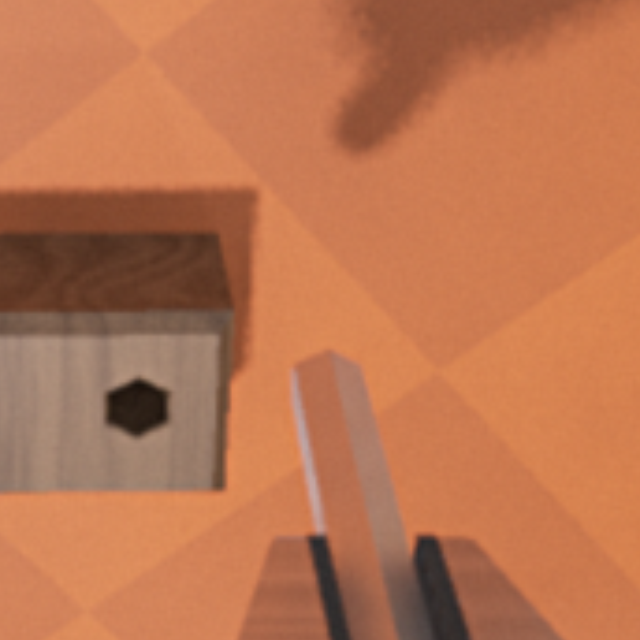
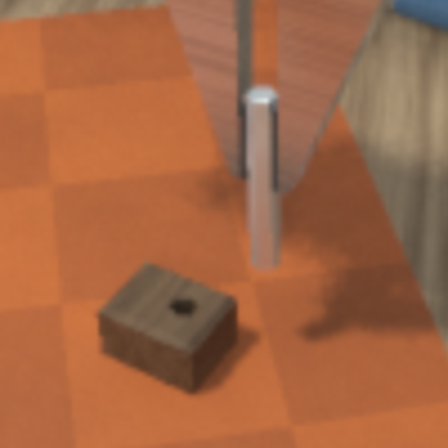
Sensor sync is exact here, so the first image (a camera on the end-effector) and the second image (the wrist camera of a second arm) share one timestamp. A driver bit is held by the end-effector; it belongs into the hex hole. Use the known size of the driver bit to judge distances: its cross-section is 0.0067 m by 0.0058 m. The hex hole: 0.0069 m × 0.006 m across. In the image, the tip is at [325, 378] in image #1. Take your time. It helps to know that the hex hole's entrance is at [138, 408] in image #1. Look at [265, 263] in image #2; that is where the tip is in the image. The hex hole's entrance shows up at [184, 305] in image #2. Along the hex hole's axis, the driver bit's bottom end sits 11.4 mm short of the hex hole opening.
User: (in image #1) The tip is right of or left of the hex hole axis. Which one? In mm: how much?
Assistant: right, 17.1 mm
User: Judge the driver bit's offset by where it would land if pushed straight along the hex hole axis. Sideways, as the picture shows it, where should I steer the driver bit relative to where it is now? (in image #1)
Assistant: Further left
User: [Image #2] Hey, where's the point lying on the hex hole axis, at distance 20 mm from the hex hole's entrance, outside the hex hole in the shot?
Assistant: [181, 241]
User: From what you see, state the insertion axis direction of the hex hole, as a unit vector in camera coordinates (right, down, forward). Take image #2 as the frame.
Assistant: [-0.01, 0.80, 0.61]
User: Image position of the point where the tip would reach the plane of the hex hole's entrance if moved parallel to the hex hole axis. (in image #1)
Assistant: [304, 304]
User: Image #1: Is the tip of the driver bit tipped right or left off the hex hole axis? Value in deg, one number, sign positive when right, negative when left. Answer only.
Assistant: 2
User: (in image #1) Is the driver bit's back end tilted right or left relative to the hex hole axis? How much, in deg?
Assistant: left, 2 degrees
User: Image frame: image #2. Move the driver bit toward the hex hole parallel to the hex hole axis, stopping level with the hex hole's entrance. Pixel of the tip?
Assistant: [264, 299]
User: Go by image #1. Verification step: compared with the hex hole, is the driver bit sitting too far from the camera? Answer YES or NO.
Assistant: NO
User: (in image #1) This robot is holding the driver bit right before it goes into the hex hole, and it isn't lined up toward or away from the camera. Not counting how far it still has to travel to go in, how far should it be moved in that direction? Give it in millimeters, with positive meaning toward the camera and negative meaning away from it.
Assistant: -8.3 mm
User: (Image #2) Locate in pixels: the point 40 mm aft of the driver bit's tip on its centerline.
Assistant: [261, 119]
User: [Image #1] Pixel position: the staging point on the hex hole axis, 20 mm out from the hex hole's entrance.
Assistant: [153, 556]
